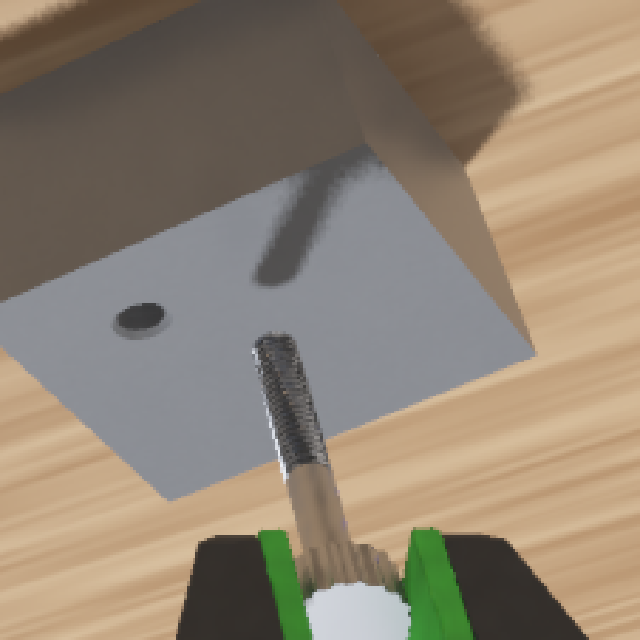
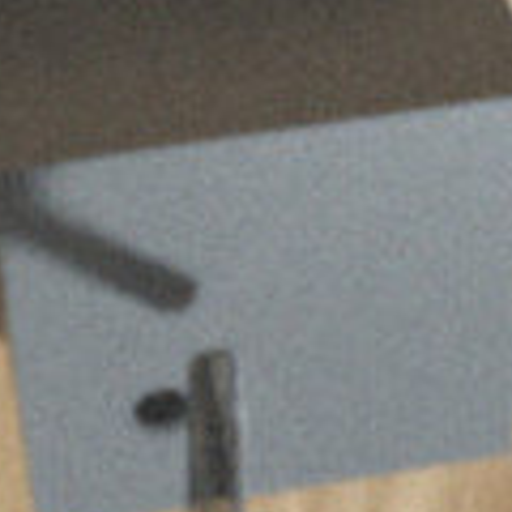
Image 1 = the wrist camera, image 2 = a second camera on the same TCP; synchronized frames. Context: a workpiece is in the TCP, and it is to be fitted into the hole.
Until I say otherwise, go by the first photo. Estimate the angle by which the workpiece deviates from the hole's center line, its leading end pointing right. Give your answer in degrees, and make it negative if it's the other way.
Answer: 1
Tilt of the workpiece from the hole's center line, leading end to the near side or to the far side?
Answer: far side
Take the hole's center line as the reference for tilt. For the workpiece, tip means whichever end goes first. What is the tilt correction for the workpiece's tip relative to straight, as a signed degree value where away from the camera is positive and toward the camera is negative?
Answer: -11°
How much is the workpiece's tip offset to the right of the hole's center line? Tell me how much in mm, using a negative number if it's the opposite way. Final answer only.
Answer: 7.9
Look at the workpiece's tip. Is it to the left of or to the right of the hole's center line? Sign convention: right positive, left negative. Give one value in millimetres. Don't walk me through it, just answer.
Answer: 7.9
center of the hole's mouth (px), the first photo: (142, 321)
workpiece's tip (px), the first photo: (274, 347)
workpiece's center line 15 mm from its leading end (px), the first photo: (326, 542)
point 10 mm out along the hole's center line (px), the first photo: (175, 460)
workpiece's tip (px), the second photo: (215, 365)
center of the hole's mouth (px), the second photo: (162, 413)
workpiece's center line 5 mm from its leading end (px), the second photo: (216, 435)
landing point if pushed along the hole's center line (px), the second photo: (201, 314)
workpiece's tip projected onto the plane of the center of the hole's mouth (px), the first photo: (259, 295)
